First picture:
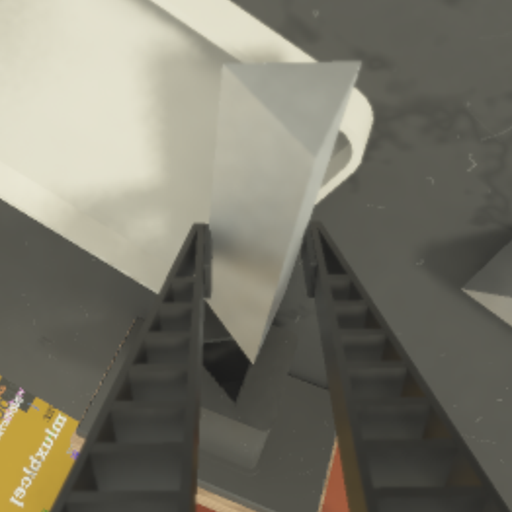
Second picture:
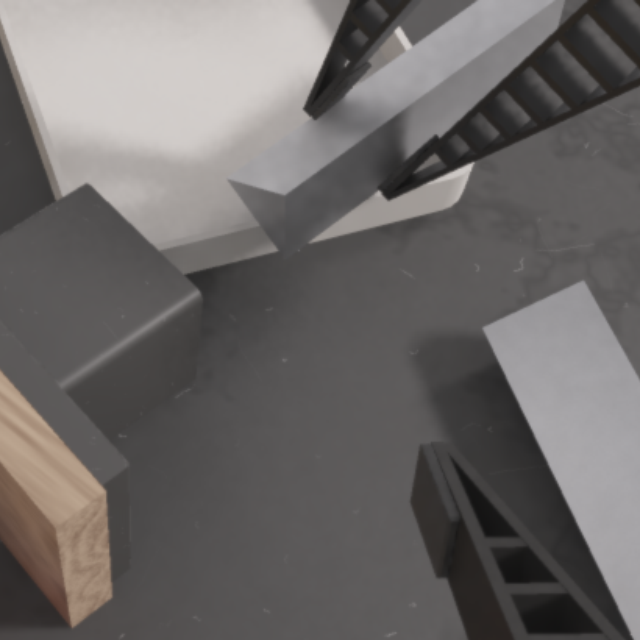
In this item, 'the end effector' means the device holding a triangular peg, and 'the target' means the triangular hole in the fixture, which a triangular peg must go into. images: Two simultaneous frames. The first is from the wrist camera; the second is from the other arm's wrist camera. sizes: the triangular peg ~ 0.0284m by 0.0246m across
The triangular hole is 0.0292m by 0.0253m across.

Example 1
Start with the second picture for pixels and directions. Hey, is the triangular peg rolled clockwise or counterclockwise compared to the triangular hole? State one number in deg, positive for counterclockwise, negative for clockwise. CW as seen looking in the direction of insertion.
-4
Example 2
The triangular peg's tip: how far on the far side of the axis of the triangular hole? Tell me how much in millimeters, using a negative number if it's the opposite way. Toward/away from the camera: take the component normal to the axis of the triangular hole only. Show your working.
The second picture: tip at (264, 211), triangular hole at (141, 283)
The first picture: tip at (247, 316), triangular hole at (227, 359)
Let g be the gap along the axis, d the offset away from the second picture's camera, and s the offset downward in the second picture
s ≈ 2.3 mm
In the second picture it looks 39.1 mm out along the axis: 0.93 g - 0.37 d = 39.1
In the first picture it looks 14.9 mm out along the axis: 0.44 g + 0.85 d + 0.3 s = 14.9
Solving: g = 40.4 mm, d = -4.2 mm
Answer: -4.2
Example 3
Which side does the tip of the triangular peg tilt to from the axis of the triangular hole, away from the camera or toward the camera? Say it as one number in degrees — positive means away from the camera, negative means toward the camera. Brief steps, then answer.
Tip at (264, 211)
50 mm back along its center line: (397, 115)
If it were straight, that would be at (392, 126)
The difference has a component of 10.9 px toward the camera
At about 2.22 px/mm, that's 10.9 / 2.22 = 4.9 mm
Its back end leans asin(4.9 / 50) = 6° that way, so its tip points away from the camera
Answer: 6
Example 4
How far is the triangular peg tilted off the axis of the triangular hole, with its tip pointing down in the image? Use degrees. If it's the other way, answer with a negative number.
2
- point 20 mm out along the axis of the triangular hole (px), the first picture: (232, 334)
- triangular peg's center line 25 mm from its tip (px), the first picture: (255, 282)
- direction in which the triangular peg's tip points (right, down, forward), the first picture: [-0.08, 0.59, 0.81]
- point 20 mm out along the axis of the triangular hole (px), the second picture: (198, 245)
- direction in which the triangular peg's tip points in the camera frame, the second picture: [-0.78, 0.58, -0.22]
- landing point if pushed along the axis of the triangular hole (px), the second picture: (151, 287)
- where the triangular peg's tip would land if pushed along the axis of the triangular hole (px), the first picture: (235, 369)
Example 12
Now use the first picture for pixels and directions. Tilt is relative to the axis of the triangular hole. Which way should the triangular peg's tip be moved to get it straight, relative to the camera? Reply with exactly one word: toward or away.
toward
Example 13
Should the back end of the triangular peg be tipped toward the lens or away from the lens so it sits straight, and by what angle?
Away from the lens, 6°
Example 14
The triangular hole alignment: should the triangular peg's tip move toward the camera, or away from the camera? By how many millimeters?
3.2 mm away
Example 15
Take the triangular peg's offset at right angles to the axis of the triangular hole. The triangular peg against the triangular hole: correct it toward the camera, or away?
away
